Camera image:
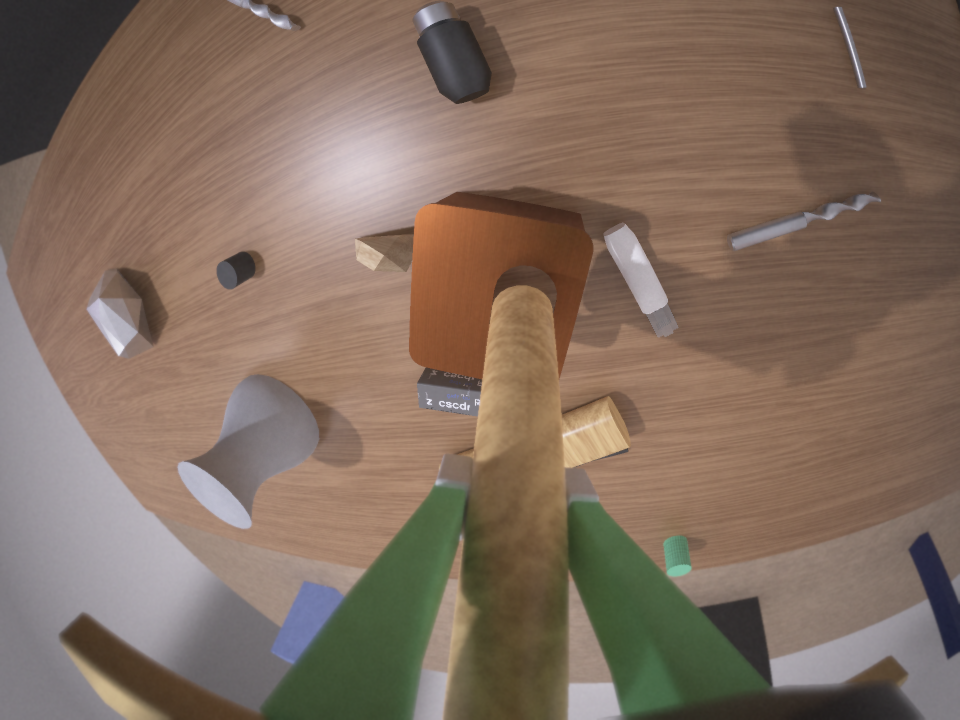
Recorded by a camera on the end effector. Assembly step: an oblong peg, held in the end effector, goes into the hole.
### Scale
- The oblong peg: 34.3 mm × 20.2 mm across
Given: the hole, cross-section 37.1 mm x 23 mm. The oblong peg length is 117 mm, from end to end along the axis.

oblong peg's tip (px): [518, 327]
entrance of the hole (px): [522, 312]
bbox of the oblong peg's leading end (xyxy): [487, 285, 552, 364]
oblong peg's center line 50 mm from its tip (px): [515, 446]
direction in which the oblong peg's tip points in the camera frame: [0.07, -0.67, 0.74]
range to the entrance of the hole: 14.5 cm
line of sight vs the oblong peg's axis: 37°
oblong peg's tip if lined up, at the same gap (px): [518, 326]
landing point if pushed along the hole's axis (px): [522, 313]

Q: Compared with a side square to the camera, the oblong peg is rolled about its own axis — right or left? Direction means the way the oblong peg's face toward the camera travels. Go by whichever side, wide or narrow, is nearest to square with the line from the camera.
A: right

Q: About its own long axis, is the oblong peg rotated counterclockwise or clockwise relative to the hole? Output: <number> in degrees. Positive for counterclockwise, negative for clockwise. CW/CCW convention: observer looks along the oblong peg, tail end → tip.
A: 0

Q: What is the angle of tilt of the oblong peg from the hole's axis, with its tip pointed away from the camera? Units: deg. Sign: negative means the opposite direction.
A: -8

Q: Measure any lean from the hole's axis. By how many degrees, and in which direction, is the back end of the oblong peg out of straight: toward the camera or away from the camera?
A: 8°, away from the camera

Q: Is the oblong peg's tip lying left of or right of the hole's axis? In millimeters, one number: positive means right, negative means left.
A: +0.1

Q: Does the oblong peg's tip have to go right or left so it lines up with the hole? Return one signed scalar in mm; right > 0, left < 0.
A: -0.1

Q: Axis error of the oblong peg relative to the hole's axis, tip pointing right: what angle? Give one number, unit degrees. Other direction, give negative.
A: -7

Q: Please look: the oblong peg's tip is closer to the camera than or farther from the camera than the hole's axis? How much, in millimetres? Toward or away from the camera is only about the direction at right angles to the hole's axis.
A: farther, 0.4 mm

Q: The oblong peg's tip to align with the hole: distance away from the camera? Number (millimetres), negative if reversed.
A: -0.4
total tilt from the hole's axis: 11°
